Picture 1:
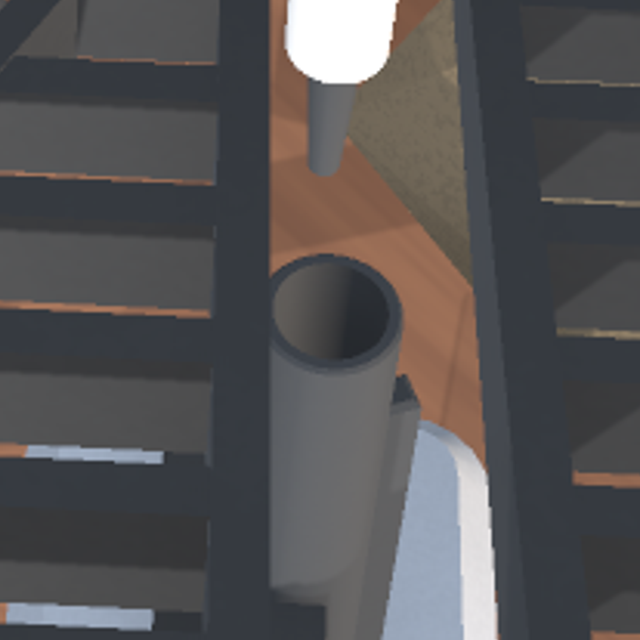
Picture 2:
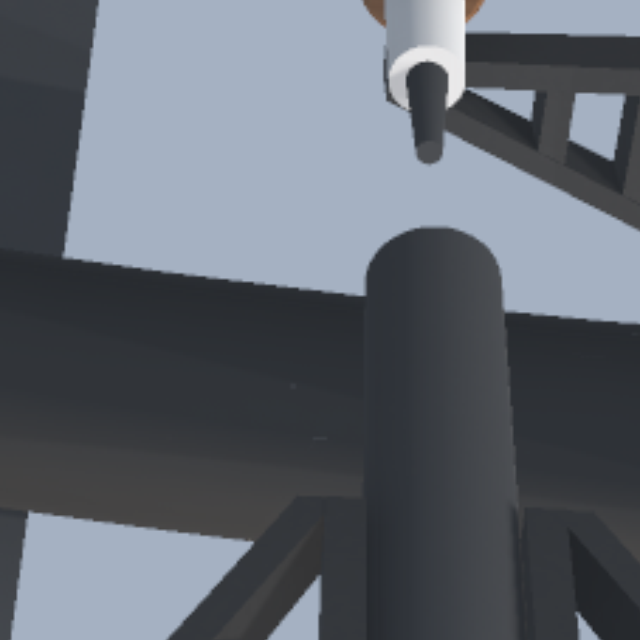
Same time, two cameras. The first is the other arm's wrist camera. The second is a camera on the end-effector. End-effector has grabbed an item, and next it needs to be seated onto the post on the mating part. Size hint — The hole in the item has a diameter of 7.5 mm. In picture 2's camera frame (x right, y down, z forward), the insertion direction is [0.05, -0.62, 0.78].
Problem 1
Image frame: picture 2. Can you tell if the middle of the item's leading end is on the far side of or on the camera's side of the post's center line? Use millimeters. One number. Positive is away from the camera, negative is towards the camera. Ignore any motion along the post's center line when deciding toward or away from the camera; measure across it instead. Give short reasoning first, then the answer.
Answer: Picture 2: leading end at (432, 281), post at (429, 152)
Picture 1: leading end at (331, 310), post at (323, 163)
Let g be the gap along the axis, d the offset away from picture 2's camera, and s the offset to the right in picture 2
s ≈ 0.0 mm
In picture 2 it looks 8.9 mm out along the axis: 0.51 g + 0.86 d = 8.9
In picture 1 it looks 9.3 mm out along the axis: 0.63 g + 0.02 d + 0.78 s = 9.3
Solving: g = 14.7 mm, d = 1.6 mm
=> 1.6
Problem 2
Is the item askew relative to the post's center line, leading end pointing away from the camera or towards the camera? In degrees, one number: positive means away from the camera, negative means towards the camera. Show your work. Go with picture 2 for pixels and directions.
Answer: If it were straight, the item would be seen about 34° from end-on
It's seen about 34° from end-on
Its rear end leans 34 - 34 = 0°
=> 0
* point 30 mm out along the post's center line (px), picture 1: (291, 439)
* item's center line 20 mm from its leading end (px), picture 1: (309, 481)
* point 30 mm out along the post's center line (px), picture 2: (437, 393)
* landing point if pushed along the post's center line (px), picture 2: (429, 171)
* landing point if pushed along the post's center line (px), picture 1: (349, 166)
